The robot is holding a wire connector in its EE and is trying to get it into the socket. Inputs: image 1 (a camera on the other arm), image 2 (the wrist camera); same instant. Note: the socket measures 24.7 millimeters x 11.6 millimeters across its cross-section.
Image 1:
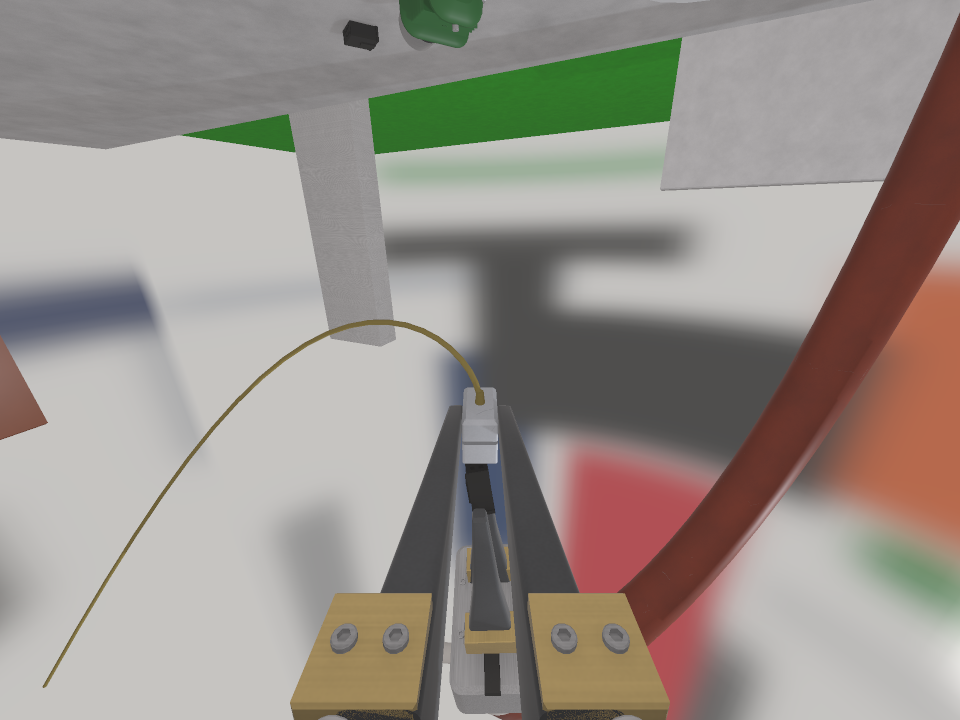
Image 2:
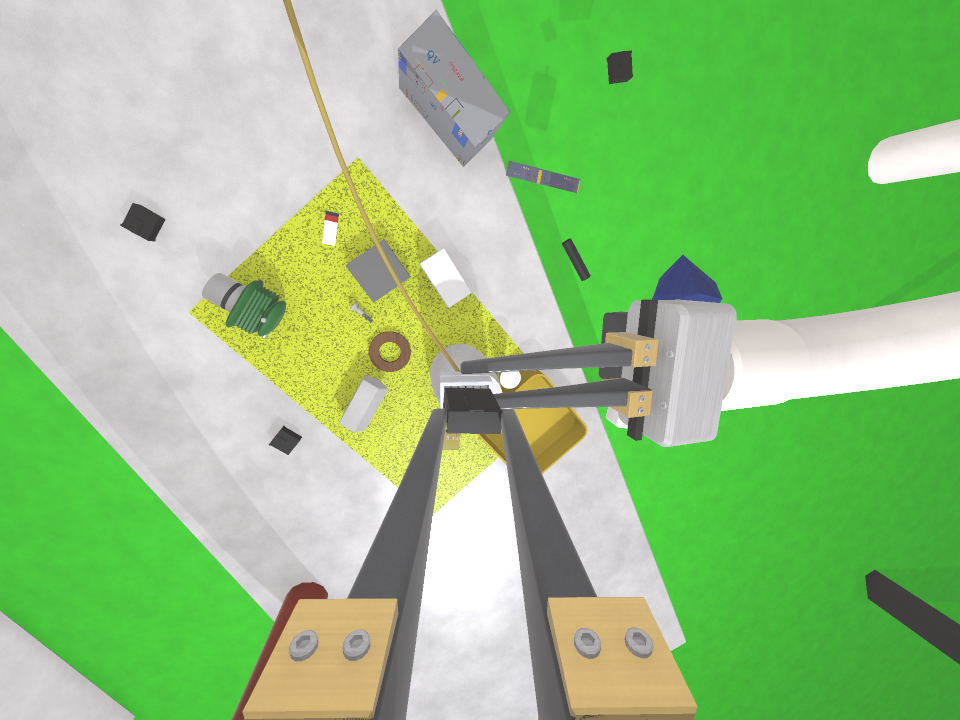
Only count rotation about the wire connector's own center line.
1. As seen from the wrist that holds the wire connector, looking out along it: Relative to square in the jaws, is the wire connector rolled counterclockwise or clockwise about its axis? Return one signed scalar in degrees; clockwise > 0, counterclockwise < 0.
7
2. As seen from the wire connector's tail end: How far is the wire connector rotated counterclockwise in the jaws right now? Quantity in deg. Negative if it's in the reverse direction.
-7
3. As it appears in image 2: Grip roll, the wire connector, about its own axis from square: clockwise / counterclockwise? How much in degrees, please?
7° clockwise
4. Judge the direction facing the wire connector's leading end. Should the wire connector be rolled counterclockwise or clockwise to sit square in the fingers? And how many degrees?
7° clockwise
